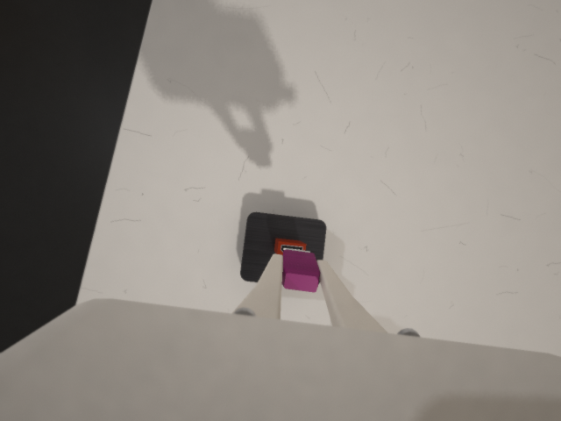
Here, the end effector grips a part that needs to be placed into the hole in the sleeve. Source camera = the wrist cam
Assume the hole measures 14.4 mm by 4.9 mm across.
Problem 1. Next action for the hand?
Tilt the part's tail end 6° to the right and 11° toward the top of the picture, pivoting on its tip. Shift the part 1 mm to the right and 2 mm toward the bottom of the picture. Then push it straight in.
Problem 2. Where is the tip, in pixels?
(297, 253)
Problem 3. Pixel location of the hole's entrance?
(291, 249)
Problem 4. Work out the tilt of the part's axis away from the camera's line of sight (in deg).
18
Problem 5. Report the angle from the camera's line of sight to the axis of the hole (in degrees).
10
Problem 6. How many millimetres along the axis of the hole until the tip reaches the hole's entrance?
Can't tell exactly from nearly end-on: probably 23 to 42 mm. A side view would settle it.
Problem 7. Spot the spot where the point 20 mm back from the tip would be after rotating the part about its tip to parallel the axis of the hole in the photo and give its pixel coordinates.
(303, 258)
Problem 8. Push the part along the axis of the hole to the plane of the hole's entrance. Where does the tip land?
(290, 247)
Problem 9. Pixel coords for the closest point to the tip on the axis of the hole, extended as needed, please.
(298, 255)
